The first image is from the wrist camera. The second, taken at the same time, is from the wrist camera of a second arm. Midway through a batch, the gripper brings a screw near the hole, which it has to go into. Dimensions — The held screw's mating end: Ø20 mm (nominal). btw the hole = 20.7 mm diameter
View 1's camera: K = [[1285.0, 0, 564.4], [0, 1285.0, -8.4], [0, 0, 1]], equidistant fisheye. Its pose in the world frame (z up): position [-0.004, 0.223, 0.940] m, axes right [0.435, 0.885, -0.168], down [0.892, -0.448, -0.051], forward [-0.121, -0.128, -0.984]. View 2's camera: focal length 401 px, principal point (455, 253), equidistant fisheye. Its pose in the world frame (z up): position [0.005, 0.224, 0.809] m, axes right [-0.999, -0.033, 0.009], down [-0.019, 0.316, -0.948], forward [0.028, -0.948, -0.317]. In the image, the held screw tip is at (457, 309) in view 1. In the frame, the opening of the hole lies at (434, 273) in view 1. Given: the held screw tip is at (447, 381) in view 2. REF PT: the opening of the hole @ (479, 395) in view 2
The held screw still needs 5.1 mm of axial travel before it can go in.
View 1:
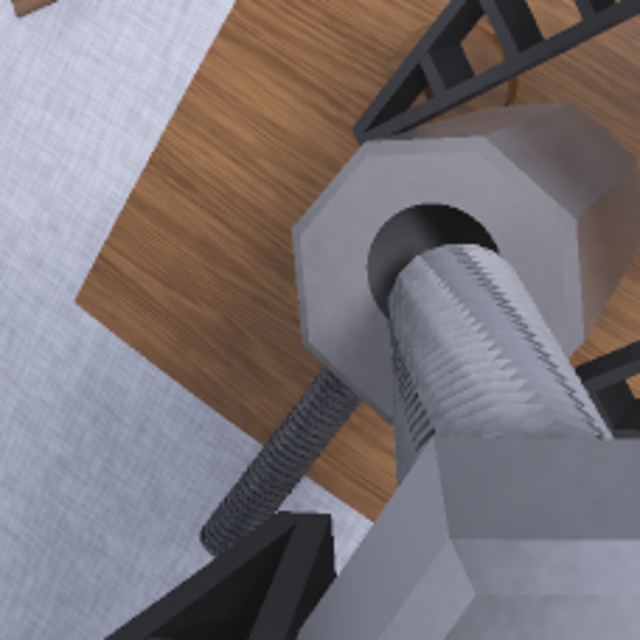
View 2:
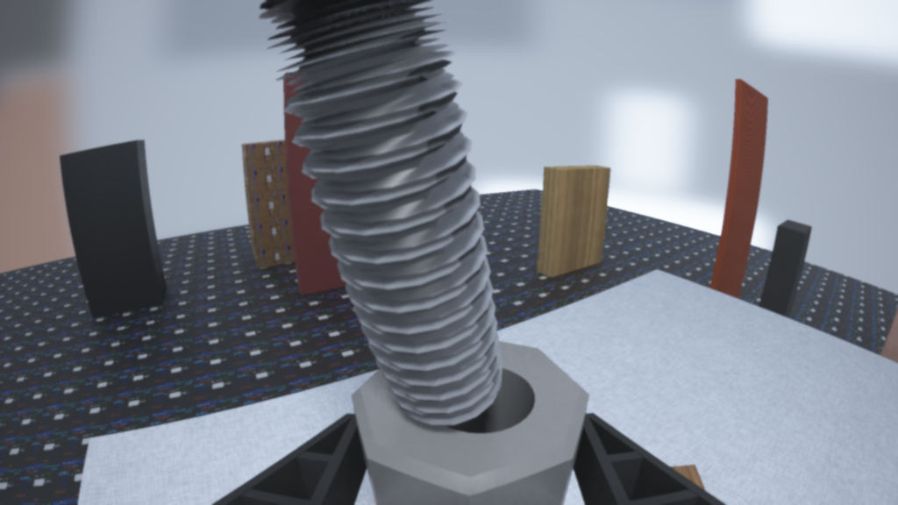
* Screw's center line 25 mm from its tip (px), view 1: (470, 353)
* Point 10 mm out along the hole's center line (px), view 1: (415, 286)
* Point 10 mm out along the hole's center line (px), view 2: (480, 351)
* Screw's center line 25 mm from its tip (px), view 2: (415, 267)
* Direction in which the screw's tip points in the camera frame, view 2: [0.16, 0.82, 0.55]
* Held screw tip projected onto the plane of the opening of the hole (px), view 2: (448, 403)
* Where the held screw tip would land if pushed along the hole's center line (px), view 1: (465, 302)
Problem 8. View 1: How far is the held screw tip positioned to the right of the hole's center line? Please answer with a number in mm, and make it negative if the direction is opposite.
4.7
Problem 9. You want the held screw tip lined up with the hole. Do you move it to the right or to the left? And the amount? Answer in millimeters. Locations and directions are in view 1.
Left, 4.7 mm
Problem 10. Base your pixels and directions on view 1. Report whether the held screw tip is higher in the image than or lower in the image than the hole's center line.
Lower
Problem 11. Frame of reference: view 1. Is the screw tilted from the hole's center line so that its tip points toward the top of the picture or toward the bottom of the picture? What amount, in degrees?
0°
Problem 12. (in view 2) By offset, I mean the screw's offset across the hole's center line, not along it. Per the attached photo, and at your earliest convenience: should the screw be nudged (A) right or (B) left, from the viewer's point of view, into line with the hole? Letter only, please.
A
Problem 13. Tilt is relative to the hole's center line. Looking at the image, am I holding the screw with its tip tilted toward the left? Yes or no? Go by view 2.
No
